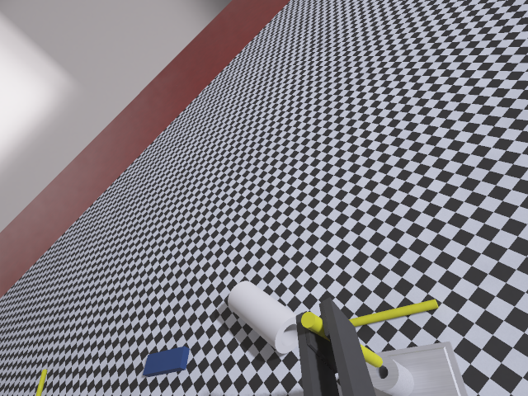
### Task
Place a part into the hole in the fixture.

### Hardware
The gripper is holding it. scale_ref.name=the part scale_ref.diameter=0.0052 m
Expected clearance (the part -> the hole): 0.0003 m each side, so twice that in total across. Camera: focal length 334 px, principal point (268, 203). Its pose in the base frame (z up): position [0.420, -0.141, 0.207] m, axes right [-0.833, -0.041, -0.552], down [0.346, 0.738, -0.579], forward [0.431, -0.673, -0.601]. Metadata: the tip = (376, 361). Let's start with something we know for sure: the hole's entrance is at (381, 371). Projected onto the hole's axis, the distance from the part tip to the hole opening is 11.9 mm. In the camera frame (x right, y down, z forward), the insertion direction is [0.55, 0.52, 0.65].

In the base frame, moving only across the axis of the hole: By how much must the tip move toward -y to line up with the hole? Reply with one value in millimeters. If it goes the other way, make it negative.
-2
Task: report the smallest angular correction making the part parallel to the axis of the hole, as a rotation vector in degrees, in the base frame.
[0, 0, 0]
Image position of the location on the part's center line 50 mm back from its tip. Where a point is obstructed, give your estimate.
(330, 333)
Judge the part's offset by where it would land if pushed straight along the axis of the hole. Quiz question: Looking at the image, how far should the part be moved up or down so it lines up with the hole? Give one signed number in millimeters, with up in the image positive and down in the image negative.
-3 mm
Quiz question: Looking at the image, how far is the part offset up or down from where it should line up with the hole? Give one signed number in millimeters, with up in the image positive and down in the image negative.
+3 mm
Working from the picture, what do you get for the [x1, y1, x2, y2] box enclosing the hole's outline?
[375, 365, 388, 378]
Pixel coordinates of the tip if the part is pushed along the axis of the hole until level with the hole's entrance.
(385, 366)
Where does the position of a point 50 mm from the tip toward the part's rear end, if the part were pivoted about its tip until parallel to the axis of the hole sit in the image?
(330, 333)
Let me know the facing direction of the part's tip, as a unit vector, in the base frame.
[0.00, -0.08, -1.00]
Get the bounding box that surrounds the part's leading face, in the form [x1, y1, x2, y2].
[371, 355, 382, 367]
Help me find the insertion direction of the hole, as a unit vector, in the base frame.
[0.00, -0.08, -1.00]
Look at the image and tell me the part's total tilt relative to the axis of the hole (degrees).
0°
